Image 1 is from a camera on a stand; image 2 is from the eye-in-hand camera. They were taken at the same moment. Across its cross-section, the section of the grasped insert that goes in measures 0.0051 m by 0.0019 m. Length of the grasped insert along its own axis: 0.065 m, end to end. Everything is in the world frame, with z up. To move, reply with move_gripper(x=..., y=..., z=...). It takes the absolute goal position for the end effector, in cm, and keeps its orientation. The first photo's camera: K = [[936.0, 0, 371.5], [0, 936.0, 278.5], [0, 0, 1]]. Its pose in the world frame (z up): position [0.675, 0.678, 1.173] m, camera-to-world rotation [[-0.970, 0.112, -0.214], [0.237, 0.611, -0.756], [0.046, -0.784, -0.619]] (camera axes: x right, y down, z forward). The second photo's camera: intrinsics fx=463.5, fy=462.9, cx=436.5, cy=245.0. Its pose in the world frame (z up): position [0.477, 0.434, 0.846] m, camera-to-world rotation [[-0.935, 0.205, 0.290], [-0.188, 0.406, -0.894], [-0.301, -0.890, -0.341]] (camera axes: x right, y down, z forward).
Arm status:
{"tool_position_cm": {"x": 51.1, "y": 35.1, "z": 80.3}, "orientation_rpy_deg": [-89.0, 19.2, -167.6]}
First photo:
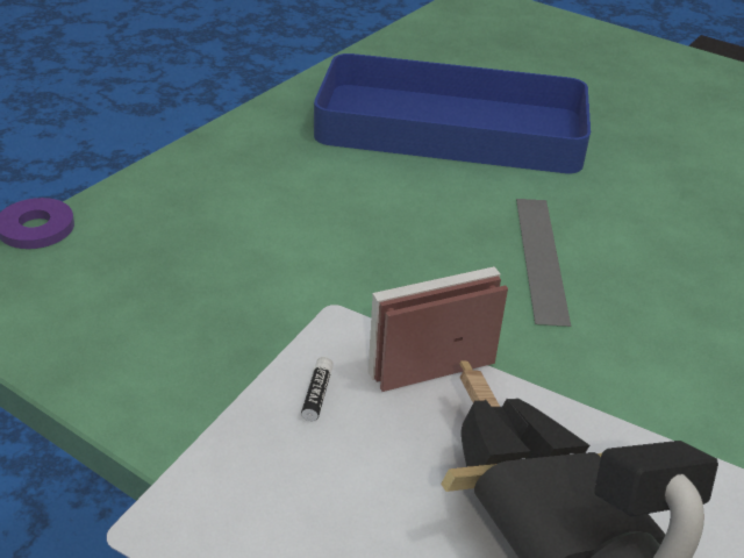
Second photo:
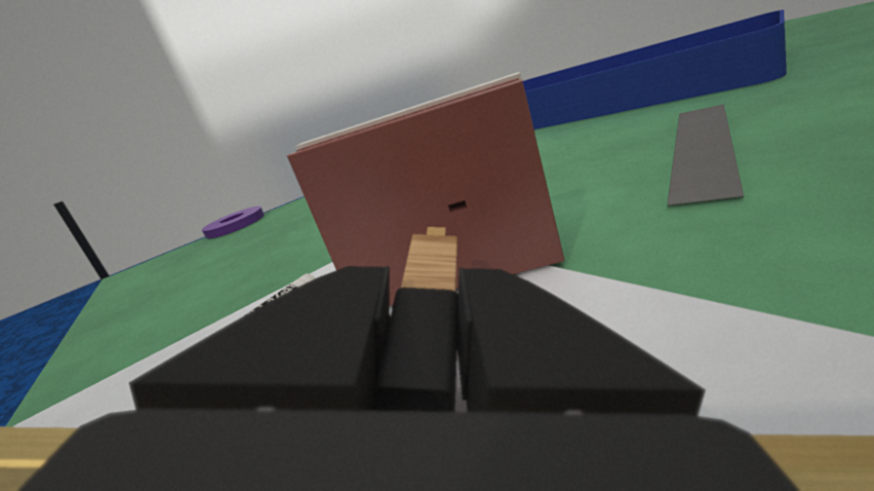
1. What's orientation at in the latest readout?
[-89.0, 19.2, -167.6]

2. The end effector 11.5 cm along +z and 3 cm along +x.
move_gripper(x=54.1, y=35.1, z=91.8)
